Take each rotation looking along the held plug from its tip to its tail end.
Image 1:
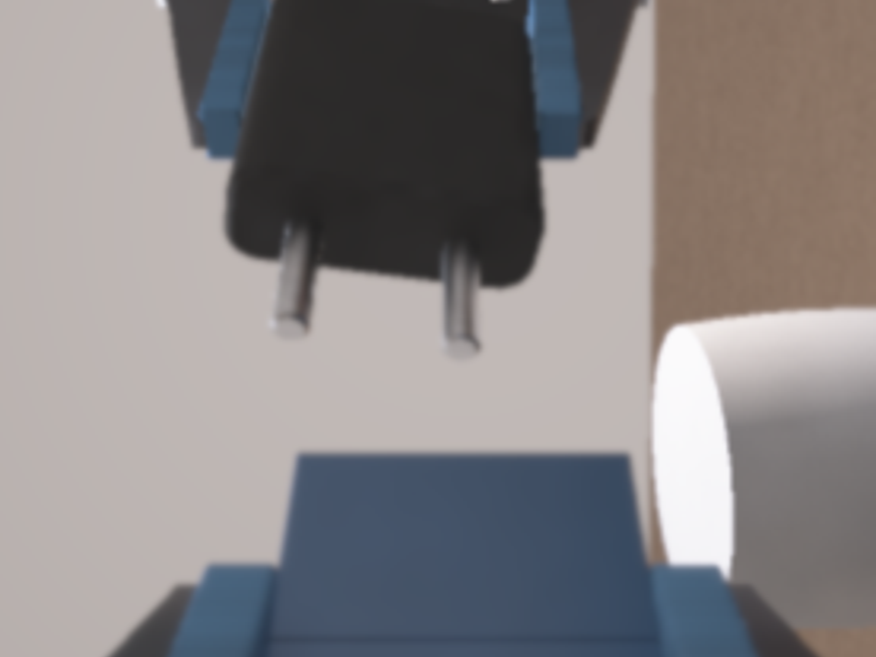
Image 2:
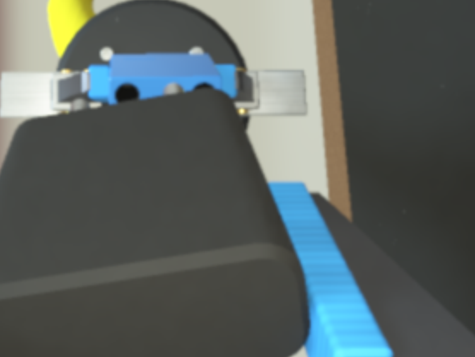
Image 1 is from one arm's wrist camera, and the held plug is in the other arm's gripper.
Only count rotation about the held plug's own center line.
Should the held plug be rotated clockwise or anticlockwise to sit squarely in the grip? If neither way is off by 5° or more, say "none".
Anticlockwise

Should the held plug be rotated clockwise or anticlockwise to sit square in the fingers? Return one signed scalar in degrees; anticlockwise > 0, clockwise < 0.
+10

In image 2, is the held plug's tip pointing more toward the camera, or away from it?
Away
